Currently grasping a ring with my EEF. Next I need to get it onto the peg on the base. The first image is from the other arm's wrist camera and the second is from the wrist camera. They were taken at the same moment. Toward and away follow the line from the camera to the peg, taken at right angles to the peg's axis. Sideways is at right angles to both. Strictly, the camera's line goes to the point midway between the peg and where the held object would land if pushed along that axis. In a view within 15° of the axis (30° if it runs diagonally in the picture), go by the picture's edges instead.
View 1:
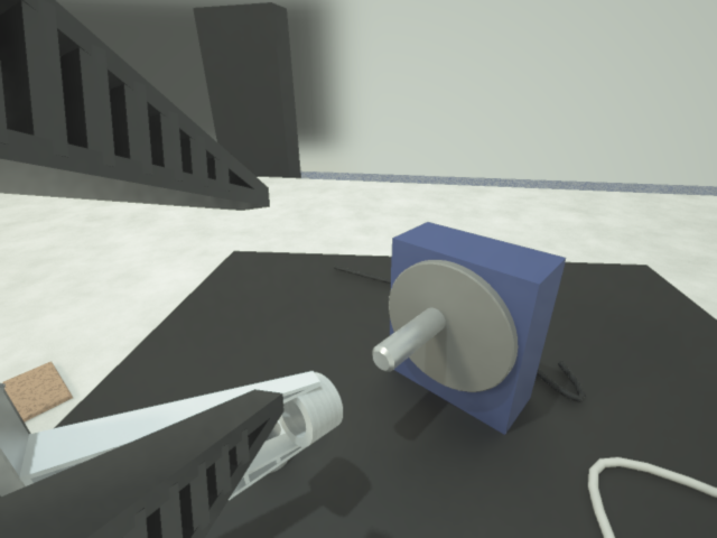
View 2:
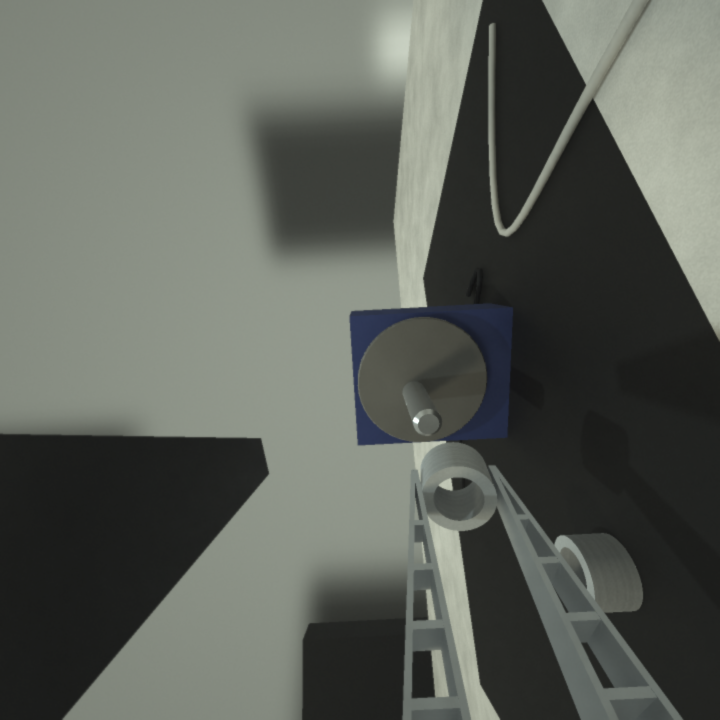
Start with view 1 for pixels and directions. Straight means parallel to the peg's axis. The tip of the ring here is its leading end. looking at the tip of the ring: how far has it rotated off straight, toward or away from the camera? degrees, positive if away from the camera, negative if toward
+6°

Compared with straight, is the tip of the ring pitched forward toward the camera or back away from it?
The tip is pitched back away from the camera.

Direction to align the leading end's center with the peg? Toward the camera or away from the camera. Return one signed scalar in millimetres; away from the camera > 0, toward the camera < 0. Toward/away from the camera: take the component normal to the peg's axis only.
-5.6

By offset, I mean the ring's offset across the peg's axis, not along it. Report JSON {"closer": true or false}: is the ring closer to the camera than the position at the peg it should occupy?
{"closer": false}

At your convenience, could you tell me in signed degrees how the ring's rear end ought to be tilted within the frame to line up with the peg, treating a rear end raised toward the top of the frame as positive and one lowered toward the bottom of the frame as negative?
-5°

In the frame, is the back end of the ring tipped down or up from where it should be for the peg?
up
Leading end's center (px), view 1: [323, 399]
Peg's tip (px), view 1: [380, 360]
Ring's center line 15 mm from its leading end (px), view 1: [298, 414]
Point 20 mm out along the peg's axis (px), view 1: [354, 380]
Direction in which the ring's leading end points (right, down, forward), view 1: [0.68, -0.21, 0.70]
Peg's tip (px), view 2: [428, 424]
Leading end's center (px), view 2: [452, 471]
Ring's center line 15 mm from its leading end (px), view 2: [457, 493]
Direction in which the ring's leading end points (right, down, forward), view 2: [0.13, -0.24, 0.96]
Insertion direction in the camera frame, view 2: [-0.01, -0.22, 0.97]
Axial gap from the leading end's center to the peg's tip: 36.6 mm
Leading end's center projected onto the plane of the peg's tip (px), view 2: [434, 432]
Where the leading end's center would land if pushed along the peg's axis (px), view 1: [373, 361]
